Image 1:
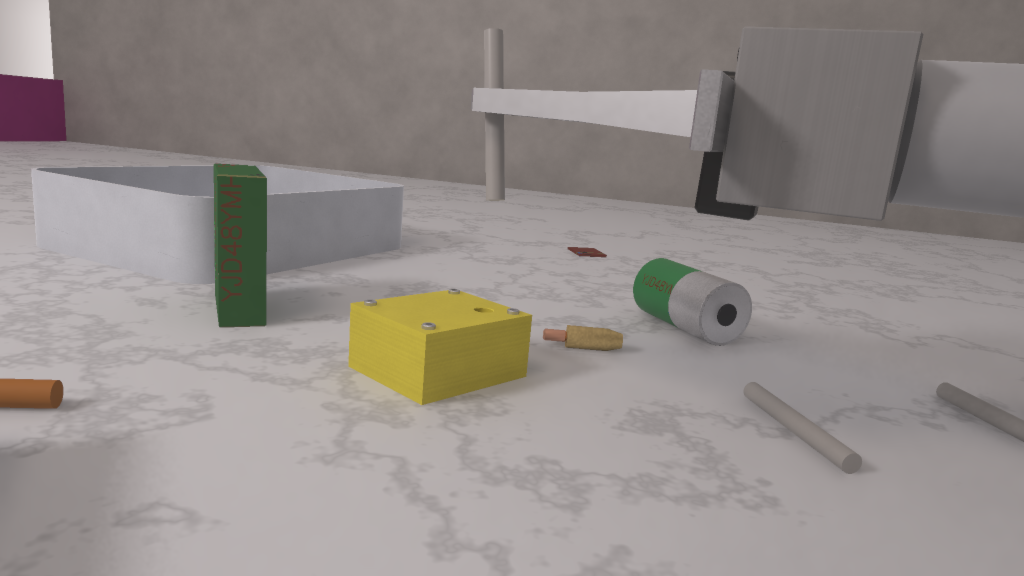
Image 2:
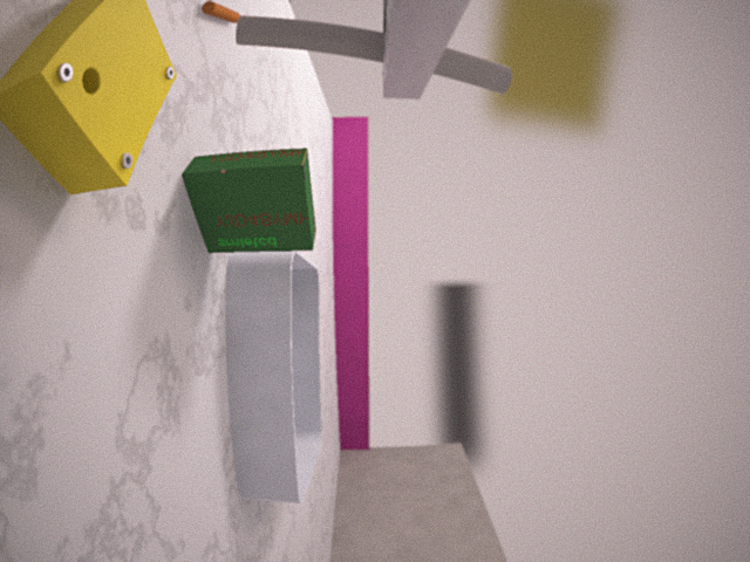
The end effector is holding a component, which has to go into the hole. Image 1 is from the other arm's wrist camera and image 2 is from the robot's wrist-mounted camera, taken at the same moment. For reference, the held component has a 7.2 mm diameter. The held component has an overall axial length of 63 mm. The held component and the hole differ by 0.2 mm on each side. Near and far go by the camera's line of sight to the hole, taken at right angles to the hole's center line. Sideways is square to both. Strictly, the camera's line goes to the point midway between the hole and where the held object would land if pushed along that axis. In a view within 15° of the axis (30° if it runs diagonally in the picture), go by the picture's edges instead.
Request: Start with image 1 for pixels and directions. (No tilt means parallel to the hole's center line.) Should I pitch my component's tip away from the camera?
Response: Yes.
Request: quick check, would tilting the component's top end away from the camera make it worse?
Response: yes
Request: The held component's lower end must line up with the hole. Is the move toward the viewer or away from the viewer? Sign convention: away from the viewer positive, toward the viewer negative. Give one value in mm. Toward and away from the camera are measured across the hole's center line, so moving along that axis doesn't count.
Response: 3.7
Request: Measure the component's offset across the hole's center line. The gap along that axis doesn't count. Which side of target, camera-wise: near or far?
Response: Near.
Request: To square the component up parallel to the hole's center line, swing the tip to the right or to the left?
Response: left
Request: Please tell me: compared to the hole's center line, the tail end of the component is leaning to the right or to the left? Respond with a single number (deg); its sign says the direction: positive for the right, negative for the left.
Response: -5.3
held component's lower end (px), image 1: [495, 200]
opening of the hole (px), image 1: [483, 309]
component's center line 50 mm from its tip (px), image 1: [494, 66]
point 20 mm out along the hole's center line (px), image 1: [487, 260]
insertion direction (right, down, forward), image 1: [-0.09, 0.97, 0.23]
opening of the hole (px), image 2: [91, 80]
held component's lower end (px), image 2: [240, 30]
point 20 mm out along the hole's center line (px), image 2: [150, 63]
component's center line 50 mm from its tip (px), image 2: [456, 65]
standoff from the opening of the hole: 44.4 mm
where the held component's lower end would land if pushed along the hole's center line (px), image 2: [89, 67]
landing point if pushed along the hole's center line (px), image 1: [486, 312]
